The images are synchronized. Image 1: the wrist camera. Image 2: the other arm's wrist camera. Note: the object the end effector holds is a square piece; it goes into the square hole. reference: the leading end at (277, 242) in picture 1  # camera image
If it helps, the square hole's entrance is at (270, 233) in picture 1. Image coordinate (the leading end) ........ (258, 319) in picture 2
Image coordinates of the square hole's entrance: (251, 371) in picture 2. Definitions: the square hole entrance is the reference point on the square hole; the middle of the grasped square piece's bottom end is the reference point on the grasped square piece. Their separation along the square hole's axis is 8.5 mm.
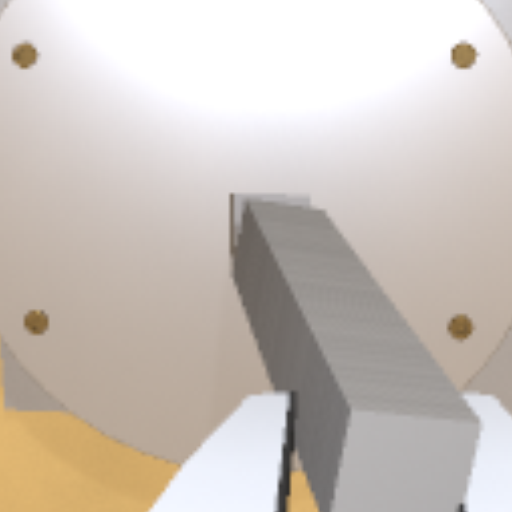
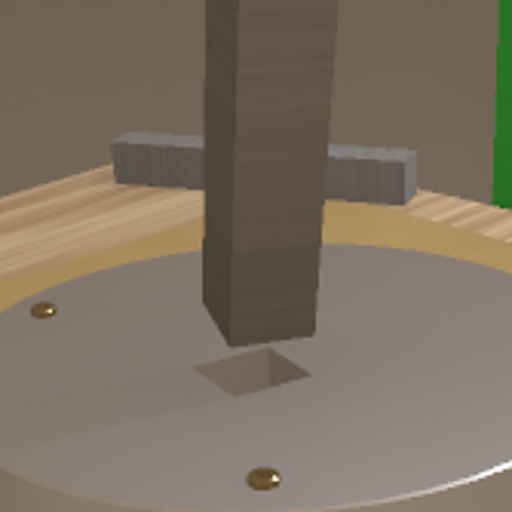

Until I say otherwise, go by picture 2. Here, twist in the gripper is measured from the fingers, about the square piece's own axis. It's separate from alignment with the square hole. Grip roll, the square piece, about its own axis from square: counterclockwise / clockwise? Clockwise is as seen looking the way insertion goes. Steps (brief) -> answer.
Across its leading end, its midline runs from (215, 324) to (299, 313)
Square in the fingers, that would run from (219, 329) to (295, 309)
So it's rolled about 11° clockwise
=> clockwise

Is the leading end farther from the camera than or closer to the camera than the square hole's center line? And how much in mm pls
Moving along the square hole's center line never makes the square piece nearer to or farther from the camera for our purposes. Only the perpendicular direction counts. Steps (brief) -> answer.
Picture 2: leading end at (258, 319), square hole at (251, 371)
Picture 1: leading end at (277, 242), square hole at (270, 233)
Let g be the gap along the axis, d the offset away from picture 2's camera, and s the offset to the right in picture 2
s ≈ 1.4 mm
In picture 2 it looks 7.2 mm out along the axis: 0.92 g + 0.4 d = 7.2
In picture 1 it looks 1.5 mm across the axis (right is positive): -0.98 d + 0.19 s = 1.5
Solving: g = 8.4 mm, d = -1.3 mm
=> closer, 1.3 mm

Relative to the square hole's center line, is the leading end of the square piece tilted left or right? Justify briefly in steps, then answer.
Leading end at (258, 319)
30 mm back along its center line: (266, 112)
If it were straight, that would be at (244, 99)
The difference has a component of 20.8 px right
At about 7.76 px/mm, that's 20.8 / 7.76 = 2.7 mm
Its tail end leans asin(2.7 / 30) = 5° that way, so its leading end points left
=> left

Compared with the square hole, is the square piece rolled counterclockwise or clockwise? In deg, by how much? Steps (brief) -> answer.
Across its leading end, its midline runs from (215, 324) to (299, 313)
Matched to the square hole, that would run from (219, 329) to (295, 309)
So it's rolled about 11° clockwise
=> clockwise, 11 deg

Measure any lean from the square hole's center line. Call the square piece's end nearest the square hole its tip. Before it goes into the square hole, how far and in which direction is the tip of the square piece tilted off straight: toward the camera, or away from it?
10° away from the camera

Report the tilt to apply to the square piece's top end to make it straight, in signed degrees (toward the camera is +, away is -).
-10°

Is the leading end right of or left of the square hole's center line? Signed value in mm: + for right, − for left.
1.4

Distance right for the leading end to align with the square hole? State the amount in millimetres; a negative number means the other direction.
-1.4
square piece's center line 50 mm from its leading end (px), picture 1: (329, 339)
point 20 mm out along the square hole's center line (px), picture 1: (260, 264)
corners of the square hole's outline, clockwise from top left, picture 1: (229, 194), (309, 194), (310, 272), (231, 271)
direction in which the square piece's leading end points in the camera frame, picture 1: [-0.19, -0.10, 0.98]
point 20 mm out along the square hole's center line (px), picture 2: (242, 236)
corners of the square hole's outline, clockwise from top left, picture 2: (191, 367), (268, 346), (313, 375), (234, 397)
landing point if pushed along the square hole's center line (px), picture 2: (261, 374)
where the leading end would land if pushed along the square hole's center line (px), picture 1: (281, 230)

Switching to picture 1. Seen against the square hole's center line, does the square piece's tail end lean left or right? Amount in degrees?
right, 11 deg

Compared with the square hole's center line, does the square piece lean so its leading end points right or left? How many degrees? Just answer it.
left, 11 deg
